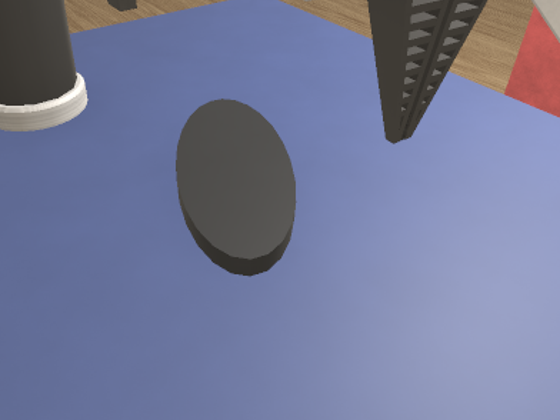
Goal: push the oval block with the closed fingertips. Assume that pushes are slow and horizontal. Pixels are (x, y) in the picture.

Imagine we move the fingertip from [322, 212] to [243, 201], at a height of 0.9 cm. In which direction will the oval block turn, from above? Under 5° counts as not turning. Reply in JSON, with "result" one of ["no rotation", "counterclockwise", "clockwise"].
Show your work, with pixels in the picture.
In the picture, it goes mostly left.
The center of mass is at [233, 170].
The push's line passes below the center of mass.
Pushing left, below the center of mass, turns it clockwise.
Answer: {"result": "clockwise"}
